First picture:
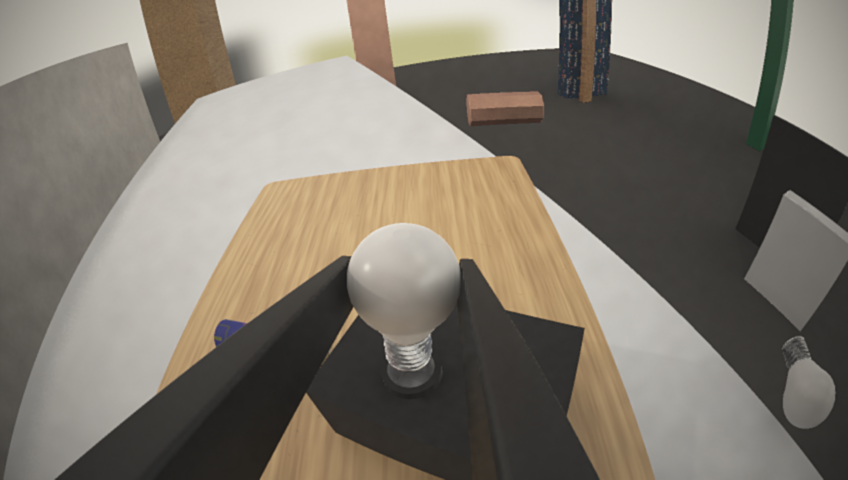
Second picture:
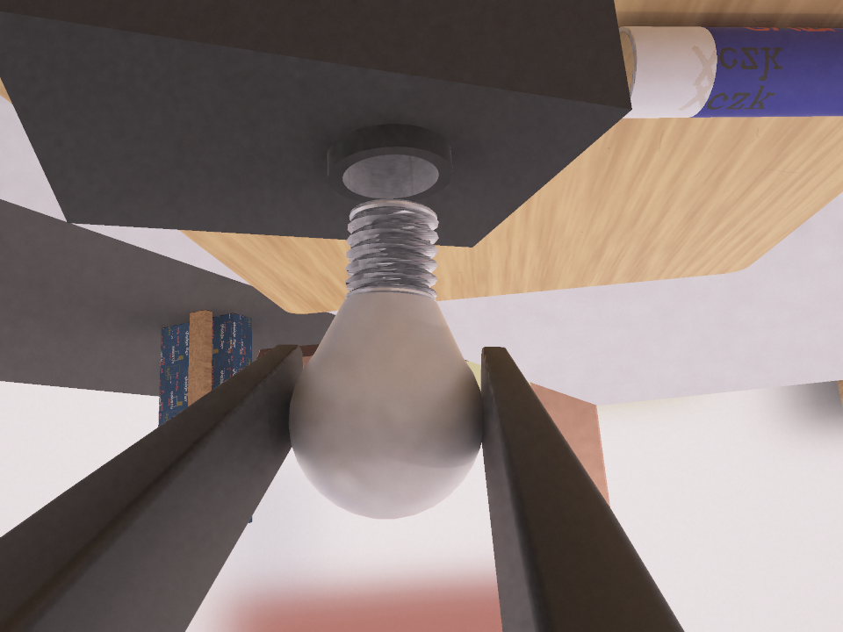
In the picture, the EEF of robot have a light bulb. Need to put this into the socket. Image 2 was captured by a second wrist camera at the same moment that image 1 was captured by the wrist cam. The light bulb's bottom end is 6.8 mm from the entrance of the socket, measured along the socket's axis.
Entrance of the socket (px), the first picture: [410, 367]
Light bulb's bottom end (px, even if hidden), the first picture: [408, 354]
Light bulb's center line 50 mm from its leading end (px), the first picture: [401, 245]
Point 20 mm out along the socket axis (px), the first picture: [403, 335]
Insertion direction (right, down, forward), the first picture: [0.10, 0.78, 0.61]
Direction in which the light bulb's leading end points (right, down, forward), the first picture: [0.01, 0.80, 0.60]
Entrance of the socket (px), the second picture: [390, 178]
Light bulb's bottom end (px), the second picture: [393, 215]
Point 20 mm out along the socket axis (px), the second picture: [397, 280]
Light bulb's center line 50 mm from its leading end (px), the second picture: [385, 493]
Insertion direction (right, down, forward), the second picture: [-0.07, -0.97, 0.24]
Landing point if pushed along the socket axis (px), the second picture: [391, 181]
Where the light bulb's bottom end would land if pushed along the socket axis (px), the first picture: [411, 363]

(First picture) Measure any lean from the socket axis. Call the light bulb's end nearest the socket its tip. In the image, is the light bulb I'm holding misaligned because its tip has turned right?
No

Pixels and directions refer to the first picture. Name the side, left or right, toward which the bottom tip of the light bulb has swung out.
left

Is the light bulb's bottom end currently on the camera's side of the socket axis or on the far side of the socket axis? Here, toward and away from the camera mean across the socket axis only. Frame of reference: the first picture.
Far side

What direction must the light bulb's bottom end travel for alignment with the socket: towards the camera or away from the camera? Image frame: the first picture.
Towards

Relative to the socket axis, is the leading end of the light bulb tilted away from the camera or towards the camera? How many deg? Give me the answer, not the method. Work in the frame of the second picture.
Towards, 2°

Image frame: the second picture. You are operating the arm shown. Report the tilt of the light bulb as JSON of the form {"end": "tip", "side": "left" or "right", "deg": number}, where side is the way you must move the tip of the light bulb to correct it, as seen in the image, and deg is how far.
{"end": "tip", "side": "left", "deg": 5}
